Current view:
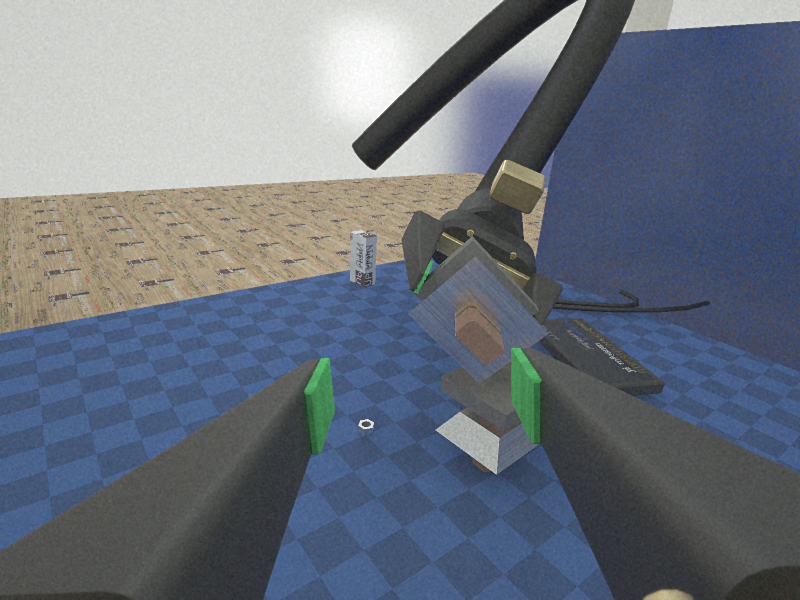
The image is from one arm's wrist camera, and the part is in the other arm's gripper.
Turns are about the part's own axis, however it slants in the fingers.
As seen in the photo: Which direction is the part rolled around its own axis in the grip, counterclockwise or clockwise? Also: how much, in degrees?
20° clockwise
